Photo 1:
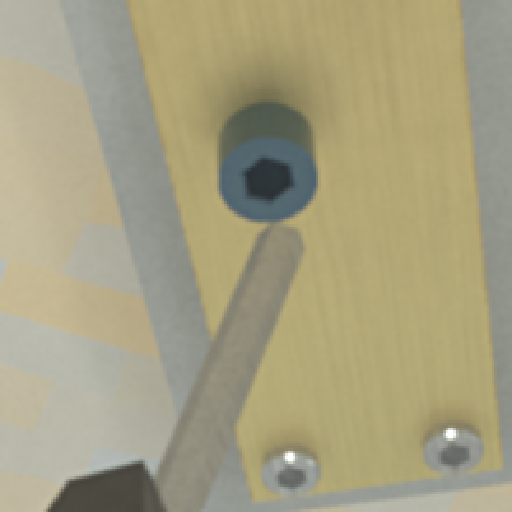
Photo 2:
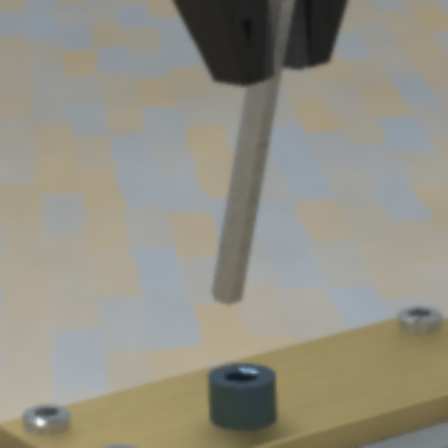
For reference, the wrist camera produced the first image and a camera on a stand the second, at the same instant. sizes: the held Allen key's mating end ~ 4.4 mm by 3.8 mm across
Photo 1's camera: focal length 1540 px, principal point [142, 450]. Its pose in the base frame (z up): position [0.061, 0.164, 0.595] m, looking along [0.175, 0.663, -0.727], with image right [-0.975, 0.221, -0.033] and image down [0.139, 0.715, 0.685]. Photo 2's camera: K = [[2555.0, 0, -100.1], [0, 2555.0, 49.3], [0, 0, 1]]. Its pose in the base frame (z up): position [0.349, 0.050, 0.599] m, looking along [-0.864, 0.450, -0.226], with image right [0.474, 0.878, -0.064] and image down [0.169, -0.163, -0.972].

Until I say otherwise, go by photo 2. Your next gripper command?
Tilt the held Allen key's rear end 10.0 deg left and 13.6 deg to the far side, pivoting on its tip. Turn it 7.3 deg clockwise, as seen from its rear end. Shift the held Allen key 0.17 cm right. Then guide it straight in.
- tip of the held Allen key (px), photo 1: [282, 239]
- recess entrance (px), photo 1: [267, 181]
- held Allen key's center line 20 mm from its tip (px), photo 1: [219, 392]
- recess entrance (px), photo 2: [241, 375]
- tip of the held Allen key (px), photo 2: [226, 297]
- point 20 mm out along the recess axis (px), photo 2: [236, 238]
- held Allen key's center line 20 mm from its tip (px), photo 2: [247, 173]
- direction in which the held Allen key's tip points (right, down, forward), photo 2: [-0.09, 0.88, 0.46]
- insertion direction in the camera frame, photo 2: [0.06, 0.97, 0.23]
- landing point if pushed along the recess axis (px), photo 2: [229, 374]
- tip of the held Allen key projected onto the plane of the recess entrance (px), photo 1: [278, 168]
